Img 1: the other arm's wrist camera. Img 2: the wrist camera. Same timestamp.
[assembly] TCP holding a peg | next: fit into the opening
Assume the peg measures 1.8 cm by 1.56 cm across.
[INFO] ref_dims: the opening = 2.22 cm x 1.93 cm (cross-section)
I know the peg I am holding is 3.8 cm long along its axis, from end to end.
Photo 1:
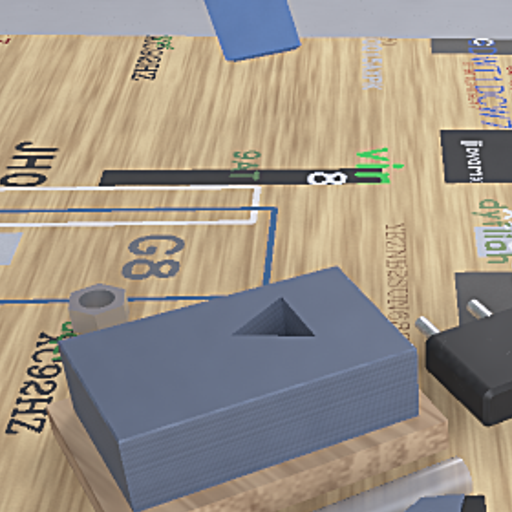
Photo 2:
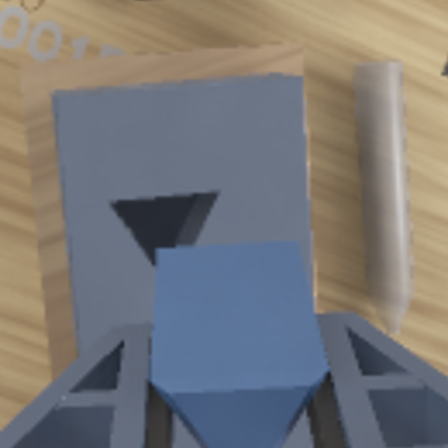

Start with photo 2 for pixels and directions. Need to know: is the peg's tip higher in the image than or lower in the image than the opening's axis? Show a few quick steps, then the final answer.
Tip at (229, 278), opening at (166, 228)
Gap along the axis ≈ 74.5 mm
Pushed straight in, it lands at (160, 199)
Its miss has a component of 29.5 px up in the image
Scale that way ≈ 5.07 px/mm
Offset = 29.5 / 5.07 = 5.8 mm
Answer: Higher

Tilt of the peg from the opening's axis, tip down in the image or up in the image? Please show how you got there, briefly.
Tip at (229, 278)
30 mm back along its center line: (238, 387)
If it were straight, that would be at (279, 336)
The difference has a component of 51.5 px down in the image
At about 9.02 px/mm, that's 51.5 / 9.02 = 5.7 mm
Its tail end leans asin(5.7 / 30) = 11° that way, so its tip points up in the image
Answer: Up

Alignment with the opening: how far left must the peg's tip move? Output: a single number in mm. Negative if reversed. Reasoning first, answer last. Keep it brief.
Tip at (229, 278), opening at (166, 228)
Gap along the axis ≈ 74.5 mm
Pushed straight in, it lands at (160, 199)
Its miss has a component of 5.8 px left
Scale that way ≈ 5.08 px/mm
Offset = 5.8 / 5.08 = 1.1 mm
Answer: -1.1

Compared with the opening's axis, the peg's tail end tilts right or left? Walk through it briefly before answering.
Tip at (229, 278)
30 mm back along its center line: (238, 387)
If it were straight, that would be at (279, 336)
The difference has a component of 38.7 px left
At about 9.19 px/mm, that's 38.7 / 9.19 = 4.2 mm
Its tail end leans asin(4.2 / 30) = 8° that way, so its tip points right
Answer: Left
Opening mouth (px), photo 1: (276, 322)
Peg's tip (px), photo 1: (268, 49)
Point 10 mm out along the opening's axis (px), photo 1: (272, 291)
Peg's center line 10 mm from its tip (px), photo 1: (253, 7)
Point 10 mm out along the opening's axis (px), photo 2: (173, 237)
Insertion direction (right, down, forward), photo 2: [-0.16, -0.20, 0.97]
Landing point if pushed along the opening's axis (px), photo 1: (295, 315)

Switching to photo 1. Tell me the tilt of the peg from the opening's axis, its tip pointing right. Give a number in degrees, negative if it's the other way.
+13

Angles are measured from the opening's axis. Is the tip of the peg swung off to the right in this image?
Yes.
